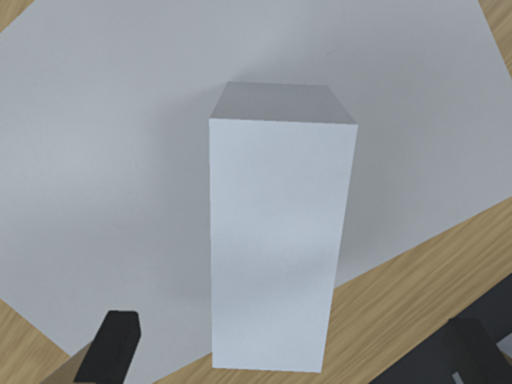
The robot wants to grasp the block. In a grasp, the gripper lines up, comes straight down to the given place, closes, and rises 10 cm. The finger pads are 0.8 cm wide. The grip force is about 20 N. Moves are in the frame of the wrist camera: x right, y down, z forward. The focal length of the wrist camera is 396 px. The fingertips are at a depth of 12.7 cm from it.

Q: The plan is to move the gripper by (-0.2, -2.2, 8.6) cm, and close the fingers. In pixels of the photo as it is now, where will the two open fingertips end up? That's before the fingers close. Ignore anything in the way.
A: (183, 229) and (364, 233)

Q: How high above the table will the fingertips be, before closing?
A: 5.9 cm

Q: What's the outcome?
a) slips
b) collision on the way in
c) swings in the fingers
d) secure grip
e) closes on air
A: d
